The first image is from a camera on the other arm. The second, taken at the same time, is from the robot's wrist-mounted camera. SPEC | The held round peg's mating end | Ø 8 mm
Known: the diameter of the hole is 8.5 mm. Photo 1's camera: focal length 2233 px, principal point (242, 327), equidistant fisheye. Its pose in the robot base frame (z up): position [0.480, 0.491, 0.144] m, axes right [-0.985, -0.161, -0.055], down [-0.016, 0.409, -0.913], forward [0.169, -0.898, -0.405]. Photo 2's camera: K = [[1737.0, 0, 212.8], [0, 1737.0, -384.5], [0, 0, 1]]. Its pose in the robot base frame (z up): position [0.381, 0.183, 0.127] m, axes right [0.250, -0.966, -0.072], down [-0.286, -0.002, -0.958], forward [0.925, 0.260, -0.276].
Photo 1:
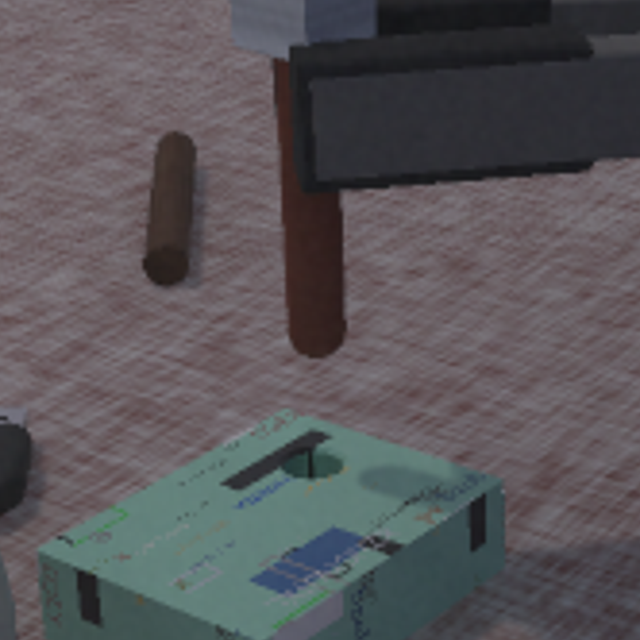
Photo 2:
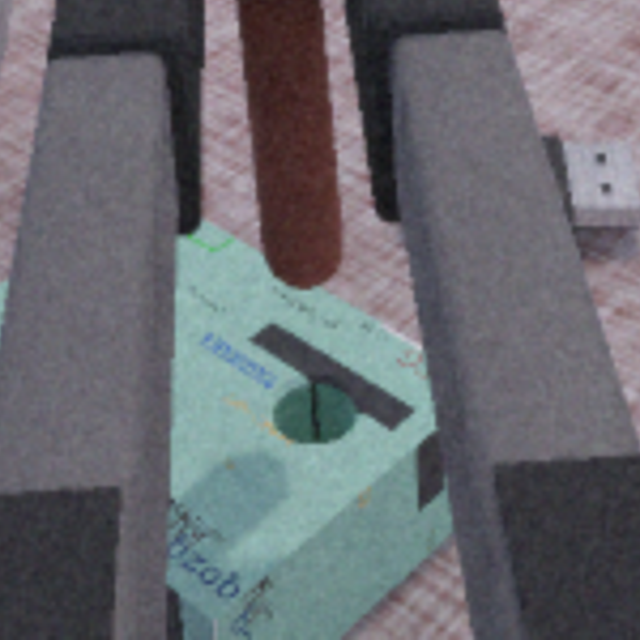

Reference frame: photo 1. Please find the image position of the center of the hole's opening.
(313, 462)

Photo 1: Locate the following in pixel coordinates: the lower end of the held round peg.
(317, 355)

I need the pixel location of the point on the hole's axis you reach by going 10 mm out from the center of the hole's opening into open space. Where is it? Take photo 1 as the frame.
(310, 397)

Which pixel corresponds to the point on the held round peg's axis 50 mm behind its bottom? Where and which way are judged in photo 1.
(303, 3)

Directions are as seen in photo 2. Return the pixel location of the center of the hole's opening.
(313, 408)

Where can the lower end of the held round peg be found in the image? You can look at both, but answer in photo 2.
(306, 280)

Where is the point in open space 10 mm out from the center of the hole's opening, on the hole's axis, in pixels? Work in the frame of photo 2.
(308, 324)

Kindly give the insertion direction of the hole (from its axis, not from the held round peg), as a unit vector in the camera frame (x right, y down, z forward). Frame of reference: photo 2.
[0.07, 0.96, 0.28]

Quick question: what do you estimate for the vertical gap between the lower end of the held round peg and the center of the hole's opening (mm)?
16.2 mm

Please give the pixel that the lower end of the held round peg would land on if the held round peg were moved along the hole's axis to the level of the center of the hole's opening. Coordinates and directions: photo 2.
(315, 417)

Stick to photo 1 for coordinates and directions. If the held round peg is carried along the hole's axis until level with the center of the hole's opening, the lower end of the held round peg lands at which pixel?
(322, 461)

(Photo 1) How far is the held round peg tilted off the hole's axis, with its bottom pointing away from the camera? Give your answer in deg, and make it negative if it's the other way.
1

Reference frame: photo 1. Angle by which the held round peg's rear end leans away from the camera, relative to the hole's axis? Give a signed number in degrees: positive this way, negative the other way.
-1
